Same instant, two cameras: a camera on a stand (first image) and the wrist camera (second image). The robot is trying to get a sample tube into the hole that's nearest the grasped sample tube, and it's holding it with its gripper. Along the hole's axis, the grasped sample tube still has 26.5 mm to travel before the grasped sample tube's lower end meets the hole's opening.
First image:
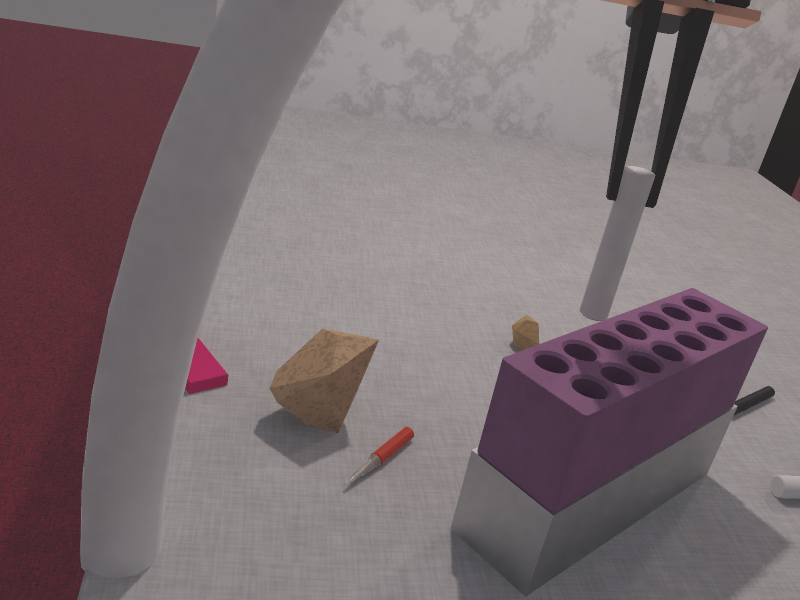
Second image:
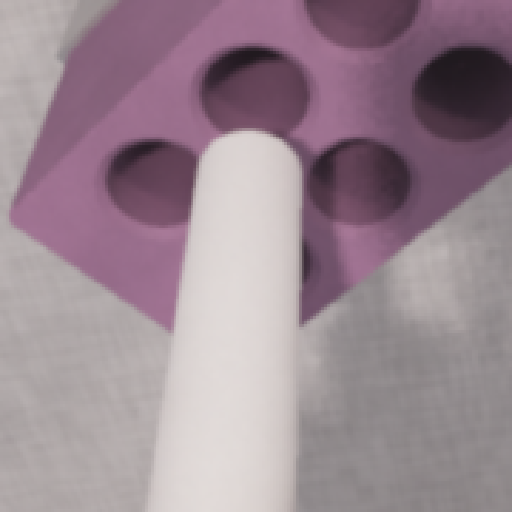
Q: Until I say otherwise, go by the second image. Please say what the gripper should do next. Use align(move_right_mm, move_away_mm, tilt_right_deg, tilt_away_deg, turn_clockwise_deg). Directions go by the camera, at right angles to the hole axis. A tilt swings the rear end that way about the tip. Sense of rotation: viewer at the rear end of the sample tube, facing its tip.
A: align(-0.3, 1.0, 0, 0, 0)
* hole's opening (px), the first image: (581, 350)
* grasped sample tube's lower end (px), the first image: (593, 314)
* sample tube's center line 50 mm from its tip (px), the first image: (616, 243)
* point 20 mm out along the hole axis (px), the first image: (589, 323)
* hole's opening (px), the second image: (254, 101)
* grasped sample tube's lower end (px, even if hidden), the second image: (250, 171)
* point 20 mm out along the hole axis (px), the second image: (249, 156)
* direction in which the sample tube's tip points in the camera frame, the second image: [-0.02, -0.59, 0.81]
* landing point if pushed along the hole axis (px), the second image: (256, 97)
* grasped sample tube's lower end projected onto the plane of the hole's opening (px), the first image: (581, 349)
